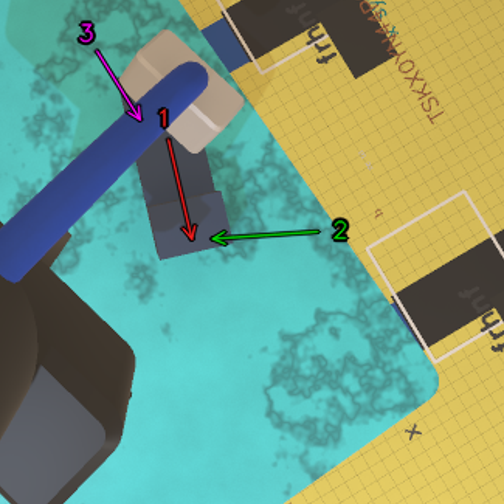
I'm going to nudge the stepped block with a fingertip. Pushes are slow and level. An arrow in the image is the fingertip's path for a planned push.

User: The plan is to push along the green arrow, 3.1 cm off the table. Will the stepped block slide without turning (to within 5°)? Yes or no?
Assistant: No

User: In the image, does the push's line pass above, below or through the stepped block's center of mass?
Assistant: Below it

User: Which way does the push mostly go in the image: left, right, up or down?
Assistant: left

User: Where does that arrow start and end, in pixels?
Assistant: From (318, 231) to (212, 238)
